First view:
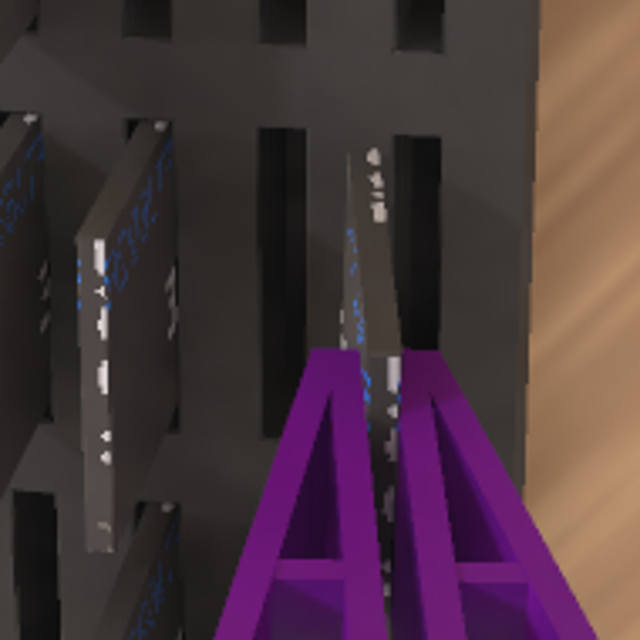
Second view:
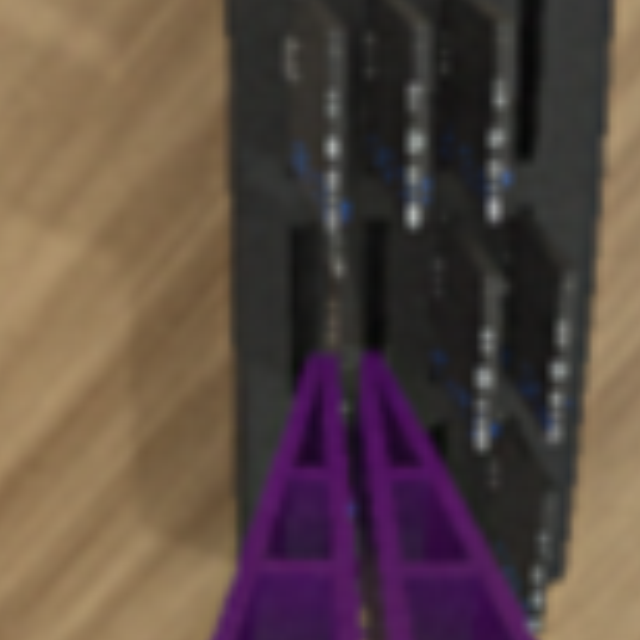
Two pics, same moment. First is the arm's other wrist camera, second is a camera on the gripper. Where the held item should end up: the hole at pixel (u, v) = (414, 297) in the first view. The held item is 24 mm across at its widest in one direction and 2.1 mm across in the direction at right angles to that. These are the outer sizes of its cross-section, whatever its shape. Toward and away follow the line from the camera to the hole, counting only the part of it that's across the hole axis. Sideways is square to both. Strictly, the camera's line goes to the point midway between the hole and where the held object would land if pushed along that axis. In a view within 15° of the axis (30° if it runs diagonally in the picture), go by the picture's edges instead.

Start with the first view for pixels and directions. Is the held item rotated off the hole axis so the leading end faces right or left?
left
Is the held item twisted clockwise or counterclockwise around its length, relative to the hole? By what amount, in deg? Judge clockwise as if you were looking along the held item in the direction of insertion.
clockwise, 1.5°
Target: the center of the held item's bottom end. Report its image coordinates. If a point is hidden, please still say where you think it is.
[357, 299]
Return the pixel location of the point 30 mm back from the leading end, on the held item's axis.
[376, 511]
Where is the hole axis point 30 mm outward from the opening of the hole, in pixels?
[361, 501]
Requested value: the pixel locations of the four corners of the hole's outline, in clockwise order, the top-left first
[393, 135], [440, 138], [434, 452], [389, 448]
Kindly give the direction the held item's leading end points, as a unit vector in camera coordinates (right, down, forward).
[0.02, -0.36, 0.93]
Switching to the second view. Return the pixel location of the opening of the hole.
[303, 313]
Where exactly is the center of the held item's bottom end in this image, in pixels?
[336, 319]
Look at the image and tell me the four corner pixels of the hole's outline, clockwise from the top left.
[290, 226], [316, 224], [315, 395], [290, 397]
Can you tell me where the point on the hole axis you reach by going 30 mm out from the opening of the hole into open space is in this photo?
[353, 424]
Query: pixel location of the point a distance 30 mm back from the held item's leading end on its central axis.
[346, 433]
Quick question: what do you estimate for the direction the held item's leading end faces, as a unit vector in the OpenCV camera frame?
[0.02, -0.36, 0.93]
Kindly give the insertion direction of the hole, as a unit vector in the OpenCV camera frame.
[-0.15, -0.36, 0.92]
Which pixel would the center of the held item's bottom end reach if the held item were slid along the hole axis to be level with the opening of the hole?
[333, 313]
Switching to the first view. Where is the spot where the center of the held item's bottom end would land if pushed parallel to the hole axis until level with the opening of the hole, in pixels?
[360, 289]
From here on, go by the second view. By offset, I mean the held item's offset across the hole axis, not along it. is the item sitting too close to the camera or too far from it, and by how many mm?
too far from the camera, 1.9 mm
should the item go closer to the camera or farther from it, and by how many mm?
closer to the camera, 1.9 mm
